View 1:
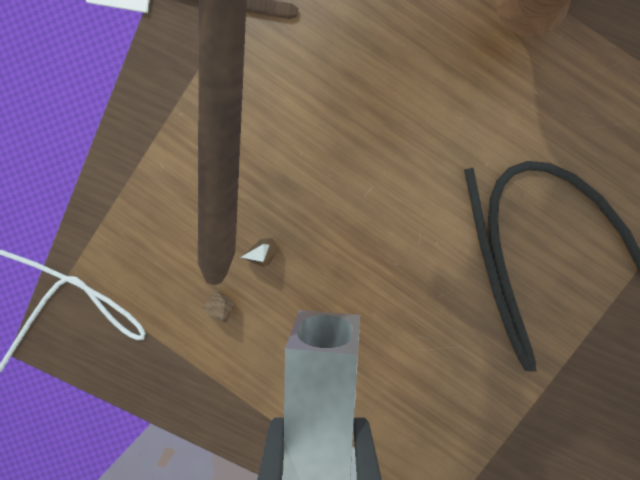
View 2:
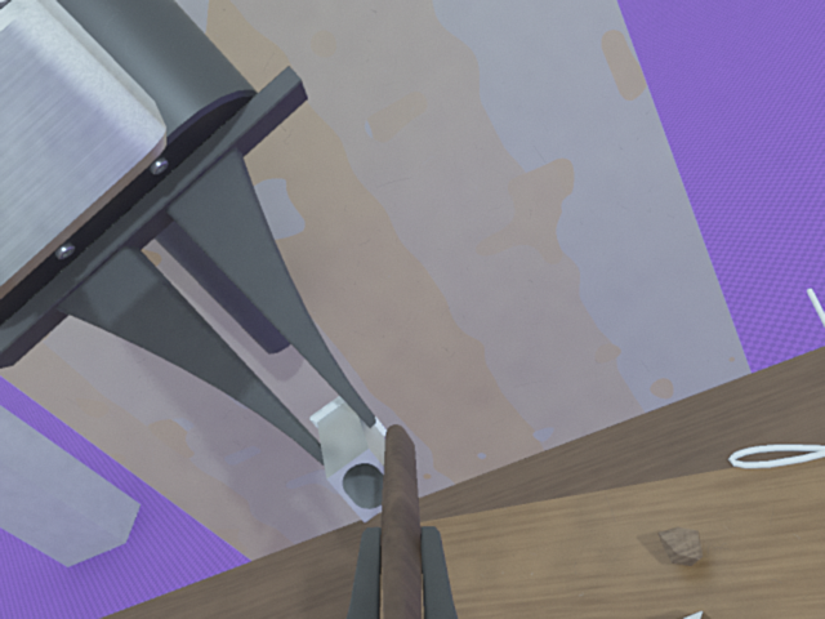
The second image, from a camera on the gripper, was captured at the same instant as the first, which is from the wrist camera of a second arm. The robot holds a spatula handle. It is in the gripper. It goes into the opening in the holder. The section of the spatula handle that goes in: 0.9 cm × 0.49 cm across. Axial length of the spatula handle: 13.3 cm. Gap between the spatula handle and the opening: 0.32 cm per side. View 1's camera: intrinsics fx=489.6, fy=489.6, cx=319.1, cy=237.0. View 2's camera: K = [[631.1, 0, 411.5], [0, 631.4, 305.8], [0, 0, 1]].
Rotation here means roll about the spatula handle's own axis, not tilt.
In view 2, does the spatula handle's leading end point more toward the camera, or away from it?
Away
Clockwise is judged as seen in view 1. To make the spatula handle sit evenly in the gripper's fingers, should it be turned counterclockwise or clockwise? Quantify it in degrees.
32° clockwise
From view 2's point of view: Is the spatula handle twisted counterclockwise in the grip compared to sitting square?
Yes
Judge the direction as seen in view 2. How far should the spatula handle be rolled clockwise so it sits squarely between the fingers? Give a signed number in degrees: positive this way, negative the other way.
32
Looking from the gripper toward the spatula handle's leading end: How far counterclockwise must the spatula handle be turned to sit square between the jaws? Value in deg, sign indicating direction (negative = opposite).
-32
